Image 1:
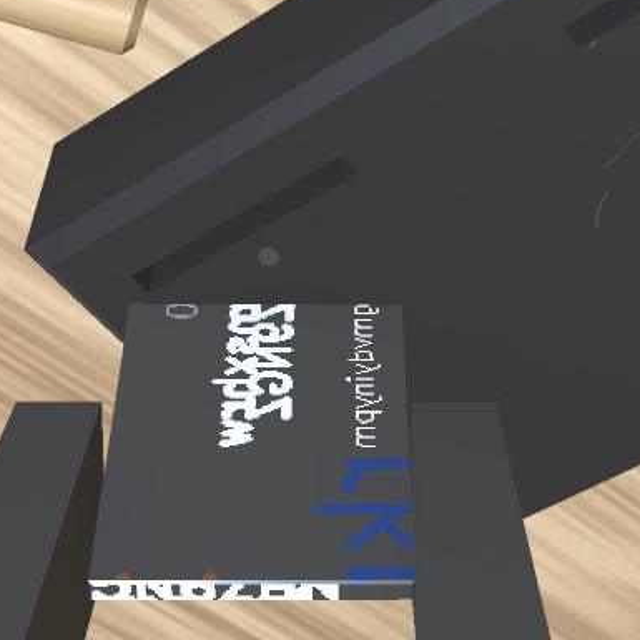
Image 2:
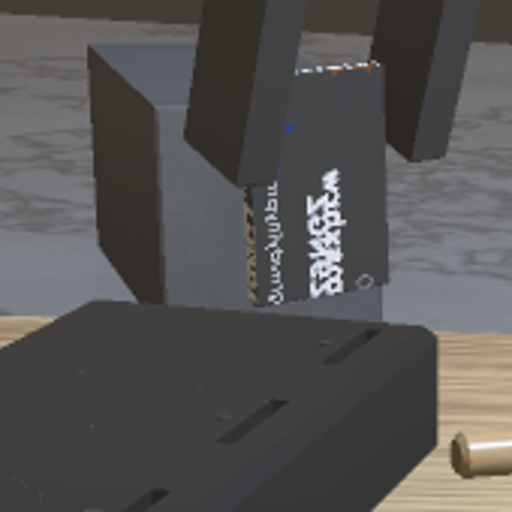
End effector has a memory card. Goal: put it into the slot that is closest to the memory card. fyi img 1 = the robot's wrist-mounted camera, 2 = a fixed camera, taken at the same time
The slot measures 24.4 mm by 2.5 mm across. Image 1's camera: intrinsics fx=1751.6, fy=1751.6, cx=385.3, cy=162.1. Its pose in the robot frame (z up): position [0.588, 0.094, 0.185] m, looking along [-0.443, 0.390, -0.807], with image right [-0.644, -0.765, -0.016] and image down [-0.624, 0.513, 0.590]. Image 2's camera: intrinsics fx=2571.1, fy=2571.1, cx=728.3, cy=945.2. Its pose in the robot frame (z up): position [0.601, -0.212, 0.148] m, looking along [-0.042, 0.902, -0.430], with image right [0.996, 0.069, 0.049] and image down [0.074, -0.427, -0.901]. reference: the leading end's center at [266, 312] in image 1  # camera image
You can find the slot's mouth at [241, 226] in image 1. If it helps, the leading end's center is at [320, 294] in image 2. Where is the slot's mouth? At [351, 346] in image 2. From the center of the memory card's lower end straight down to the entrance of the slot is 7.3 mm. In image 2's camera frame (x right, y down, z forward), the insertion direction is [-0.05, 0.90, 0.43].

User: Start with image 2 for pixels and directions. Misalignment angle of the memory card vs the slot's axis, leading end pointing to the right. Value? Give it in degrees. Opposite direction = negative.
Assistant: +1
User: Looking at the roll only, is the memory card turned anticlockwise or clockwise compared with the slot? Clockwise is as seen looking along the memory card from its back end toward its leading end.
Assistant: clockwise
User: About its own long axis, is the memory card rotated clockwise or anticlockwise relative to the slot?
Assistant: clockwise
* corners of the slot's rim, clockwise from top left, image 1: [130, 276], [341, 154], [358, 173], [147, 293]
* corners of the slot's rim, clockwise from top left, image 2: [320, 363], [366, 329], [381, 330], [336, 364]
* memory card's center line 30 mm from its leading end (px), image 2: [312, 84]
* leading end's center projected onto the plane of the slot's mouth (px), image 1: [272, 259]
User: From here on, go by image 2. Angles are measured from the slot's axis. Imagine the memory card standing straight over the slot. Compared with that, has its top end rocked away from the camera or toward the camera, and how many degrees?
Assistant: Toward the camera, 2 degrees.
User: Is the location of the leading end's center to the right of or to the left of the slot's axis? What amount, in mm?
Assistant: left, 4.5 mm
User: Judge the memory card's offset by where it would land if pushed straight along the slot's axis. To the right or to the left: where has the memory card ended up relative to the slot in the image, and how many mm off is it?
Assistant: To the left, 4.5 mm
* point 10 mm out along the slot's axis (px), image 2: [350, 278]
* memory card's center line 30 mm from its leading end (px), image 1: [253, 571]
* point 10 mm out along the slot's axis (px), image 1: [232, 298]
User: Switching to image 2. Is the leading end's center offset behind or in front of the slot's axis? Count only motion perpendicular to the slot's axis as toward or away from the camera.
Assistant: behind
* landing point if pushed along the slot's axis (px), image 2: [321, 343]
